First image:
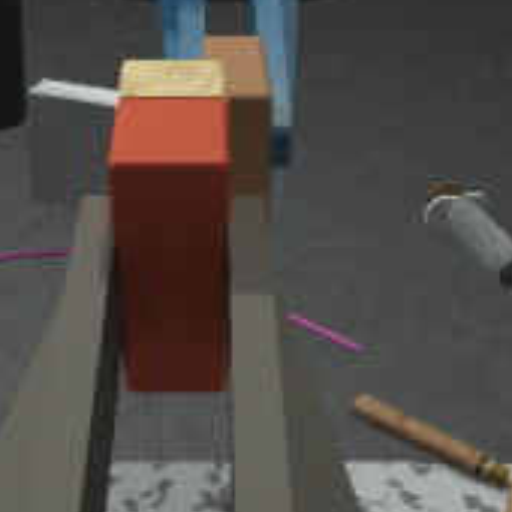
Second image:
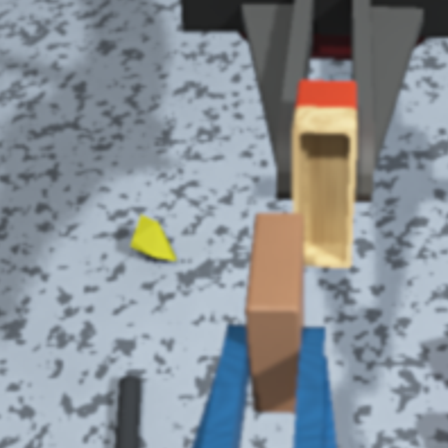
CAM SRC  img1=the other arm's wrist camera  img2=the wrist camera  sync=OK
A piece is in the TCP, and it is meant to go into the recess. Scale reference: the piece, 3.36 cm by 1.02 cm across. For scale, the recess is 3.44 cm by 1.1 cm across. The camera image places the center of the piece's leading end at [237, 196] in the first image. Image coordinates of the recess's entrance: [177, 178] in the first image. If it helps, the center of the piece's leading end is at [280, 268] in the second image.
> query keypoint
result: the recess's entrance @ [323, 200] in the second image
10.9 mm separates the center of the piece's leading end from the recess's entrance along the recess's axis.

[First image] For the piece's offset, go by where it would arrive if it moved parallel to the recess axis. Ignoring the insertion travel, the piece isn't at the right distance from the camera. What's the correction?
Bring it closer to the camera.

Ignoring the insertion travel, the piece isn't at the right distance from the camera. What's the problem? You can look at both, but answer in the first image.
It's too far from the camera.
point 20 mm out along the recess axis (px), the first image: [181, 105]
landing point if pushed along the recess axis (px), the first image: [239, 239]
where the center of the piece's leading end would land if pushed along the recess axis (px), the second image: [284, 239]

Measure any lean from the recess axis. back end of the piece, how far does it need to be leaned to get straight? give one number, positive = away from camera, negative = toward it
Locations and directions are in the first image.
-8°

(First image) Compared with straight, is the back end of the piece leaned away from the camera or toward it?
Away from the camera

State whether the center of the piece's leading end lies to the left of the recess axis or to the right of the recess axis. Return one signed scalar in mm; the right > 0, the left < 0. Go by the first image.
9

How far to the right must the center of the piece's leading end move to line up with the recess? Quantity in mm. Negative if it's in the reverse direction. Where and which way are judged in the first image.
-9
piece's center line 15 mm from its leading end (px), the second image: [277, 319]
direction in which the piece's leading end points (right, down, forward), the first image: [0.01, 0.54, -0.84]
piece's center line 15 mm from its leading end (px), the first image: [234, 154]
